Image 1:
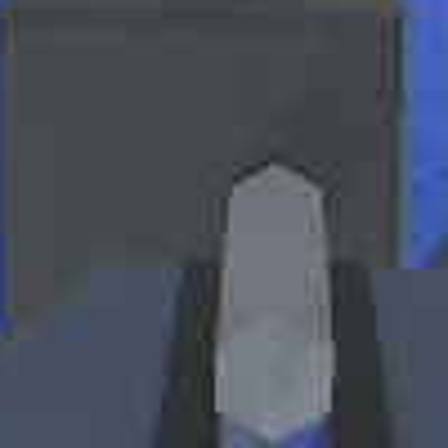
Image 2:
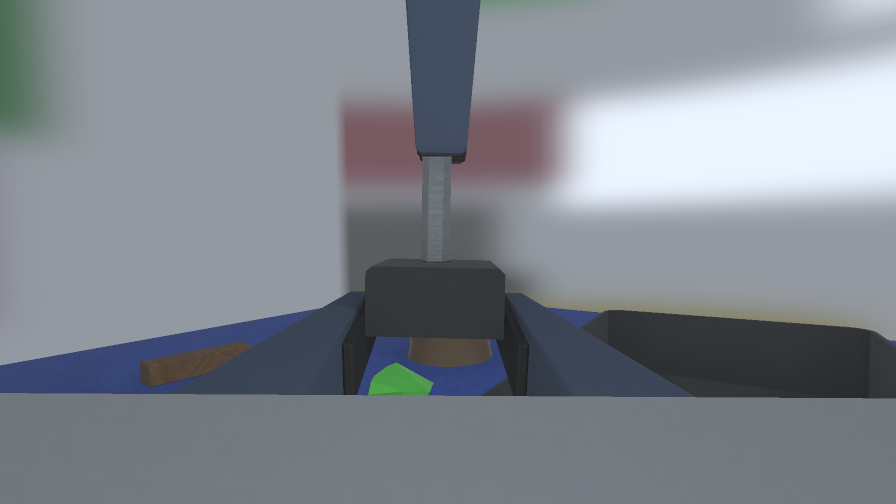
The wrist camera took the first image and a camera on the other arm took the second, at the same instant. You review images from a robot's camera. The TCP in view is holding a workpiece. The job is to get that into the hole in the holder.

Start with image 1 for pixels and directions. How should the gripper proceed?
It's lined up and straight, so guide it straight in.
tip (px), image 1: (276,212)
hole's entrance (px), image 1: (276,212)
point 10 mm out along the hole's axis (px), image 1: (275,251)
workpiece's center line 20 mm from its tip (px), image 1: (275,296)
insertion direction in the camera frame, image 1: [-0.01, -0.24, 0.97]
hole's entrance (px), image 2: (435,261)
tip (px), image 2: (435,260)
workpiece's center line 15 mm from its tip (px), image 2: (436,205)
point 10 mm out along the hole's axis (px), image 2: (435,224)
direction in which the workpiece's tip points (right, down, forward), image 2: [-0.02, 1.00, 0.05]
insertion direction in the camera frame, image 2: [-0.02, 1.00, 0.05]
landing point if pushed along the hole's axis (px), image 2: (435,261)
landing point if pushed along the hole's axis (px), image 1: (276,212)
